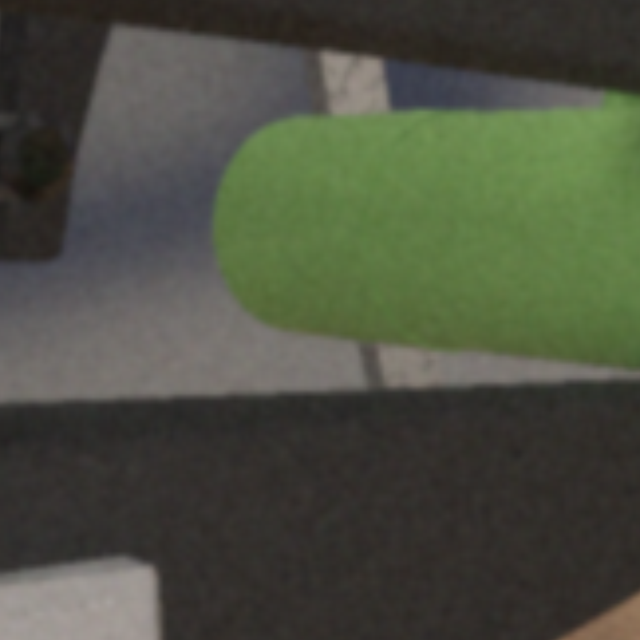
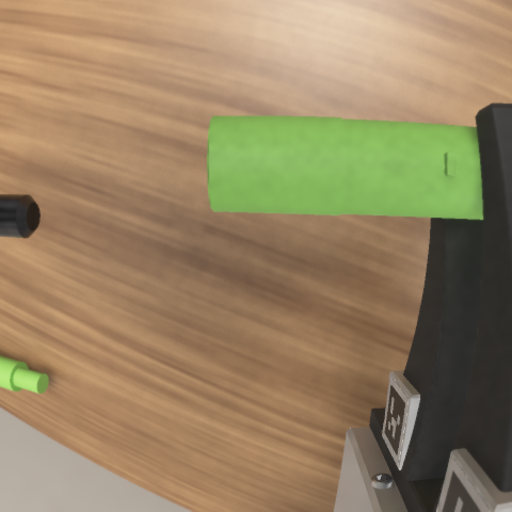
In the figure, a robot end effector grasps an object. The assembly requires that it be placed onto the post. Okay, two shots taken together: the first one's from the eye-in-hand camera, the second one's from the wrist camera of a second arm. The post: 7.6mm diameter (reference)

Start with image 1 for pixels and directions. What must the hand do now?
Move the object 5 mm up in the image and 10 mm towards the camera. Then slide it straight on.
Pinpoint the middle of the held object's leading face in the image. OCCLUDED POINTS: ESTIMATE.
[300, 225]
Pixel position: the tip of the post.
[43, 156]
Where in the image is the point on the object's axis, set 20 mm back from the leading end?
[454, 231]
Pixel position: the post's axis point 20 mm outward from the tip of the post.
[137, 154]
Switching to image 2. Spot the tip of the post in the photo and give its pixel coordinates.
[33, 216]
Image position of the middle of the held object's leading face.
[212, 163]
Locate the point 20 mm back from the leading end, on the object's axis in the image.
[335, 166]
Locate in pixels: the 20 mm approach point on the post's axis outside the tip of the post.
[147, 221]
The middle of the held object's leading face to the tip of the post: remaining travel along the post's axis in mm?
29 mm
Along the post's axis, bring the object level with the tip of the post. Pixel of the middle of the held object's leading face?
[48, 163]
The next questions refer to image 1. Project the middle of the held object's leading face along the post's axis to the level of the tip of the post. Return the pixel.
[137, 217]
